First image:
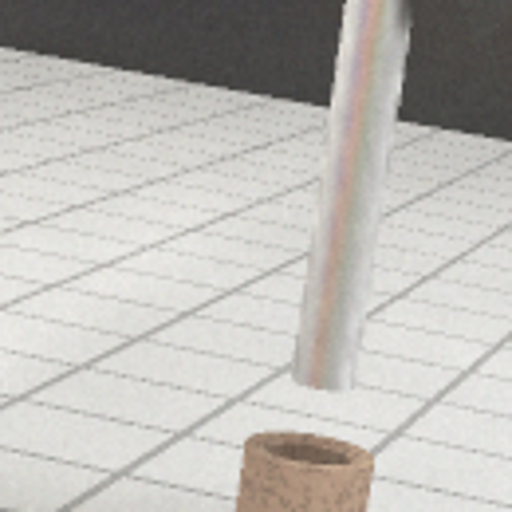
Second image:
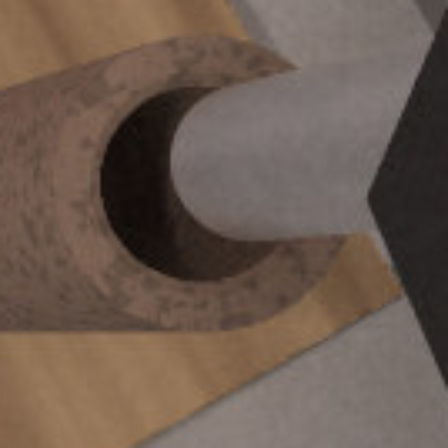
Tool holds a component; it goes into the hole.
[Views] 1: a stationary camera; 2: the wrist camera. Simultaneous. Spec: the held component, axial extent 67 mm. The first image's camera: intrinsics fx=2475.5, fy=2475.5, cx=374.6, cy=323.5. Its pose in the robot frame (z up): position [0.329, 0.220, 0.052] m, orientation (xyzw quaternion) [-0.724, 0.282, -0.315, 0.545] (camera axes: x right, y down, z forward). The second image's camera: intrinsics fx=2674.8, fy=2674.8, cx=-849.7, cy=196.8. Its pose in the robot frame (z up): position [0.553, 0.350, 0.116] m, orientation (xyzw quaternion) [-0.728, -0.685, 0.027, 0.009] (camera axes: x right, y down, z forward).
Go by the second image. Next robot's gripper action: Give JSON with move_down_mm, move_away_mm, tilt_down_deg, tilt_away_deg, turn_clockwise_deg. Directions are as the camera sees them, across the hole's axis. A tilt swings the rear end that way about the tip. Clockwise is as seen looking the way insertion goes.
{"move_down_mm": 0.7, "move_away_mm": 0.8, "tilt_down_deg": 0, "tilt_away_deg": 0, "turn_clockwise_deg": 0}
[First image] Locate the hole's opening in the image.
[310, 450]
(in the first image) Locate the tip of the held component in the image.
[322, 382]
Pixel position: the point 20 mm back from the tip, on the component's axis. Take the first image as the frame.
[347, 217]
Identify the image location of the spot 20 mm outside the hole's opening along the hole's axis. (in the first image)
[334, 287]
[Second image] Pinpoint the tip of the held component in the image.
[250, 162]
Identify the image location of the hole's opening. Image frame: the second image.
[204, 183]
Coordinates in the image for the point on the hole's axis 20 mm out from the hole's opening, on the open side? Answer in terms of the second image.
[367, 158]
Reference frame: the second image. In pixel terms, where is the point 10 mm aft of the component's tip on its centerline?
[335, 148]
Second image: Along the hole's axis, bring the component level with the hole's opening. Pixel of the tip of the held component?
[186, 172]
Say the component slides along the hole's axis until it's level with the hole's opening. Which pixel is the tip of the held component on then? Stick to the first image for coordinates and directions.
[312, 453]
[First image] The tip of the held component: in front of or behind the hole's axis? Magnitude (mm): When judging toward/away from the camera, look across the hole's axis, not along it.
1 mm in front
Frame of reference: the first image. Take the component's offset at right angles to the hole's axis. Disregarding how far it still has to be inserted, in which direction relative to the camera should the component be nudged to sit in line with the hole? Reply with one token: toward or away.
away
